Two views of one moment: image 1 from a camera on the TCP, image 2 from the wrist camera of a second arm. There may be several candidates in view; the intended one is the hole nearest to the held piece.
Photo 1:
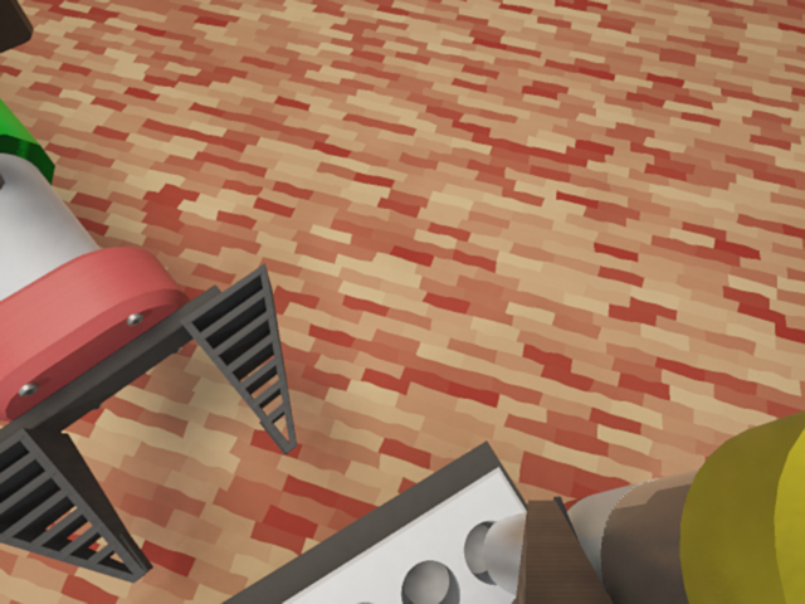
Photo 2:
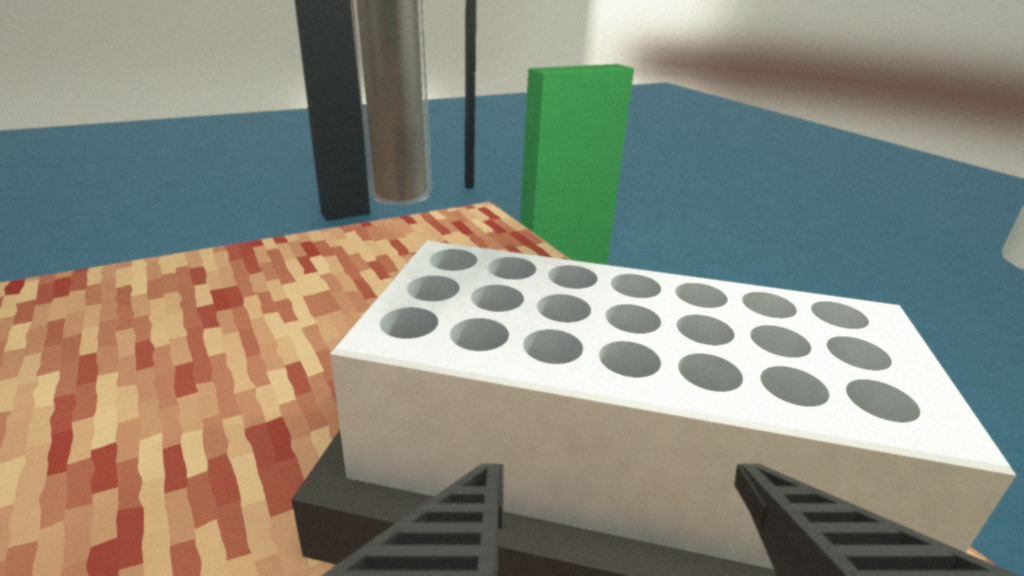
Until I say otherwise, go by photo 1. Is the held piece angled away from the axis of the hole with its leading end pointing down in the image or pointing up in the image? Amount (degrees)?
down, 1 deg
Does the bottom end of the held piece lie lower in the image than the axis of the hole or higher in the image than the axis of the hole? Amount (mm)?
higher, 1 mm
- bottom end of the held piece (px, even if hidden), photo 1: (517, 554)
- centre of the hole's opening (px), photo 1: (492, 552)
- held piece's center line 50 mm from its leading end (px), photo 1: (584, 560)
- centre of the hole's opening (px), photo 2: (409, 322)
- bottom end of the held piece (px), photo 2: (401, 194)
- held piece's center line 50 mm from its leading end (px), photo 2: (387, 5)
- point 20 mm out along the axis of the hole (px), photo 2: (406, 268)
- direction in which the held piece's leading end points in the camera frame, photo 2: [-0.02, 0.87, 0.50]
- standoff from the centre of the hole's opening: 45 mm
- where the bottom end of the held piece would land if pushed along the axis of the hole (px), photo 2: (408, 324)
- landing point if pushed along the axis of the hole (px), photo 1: (490, 548)
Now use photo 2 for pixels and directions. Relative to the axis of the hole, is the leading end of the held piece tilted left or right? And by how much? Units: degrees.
right, 1 deg
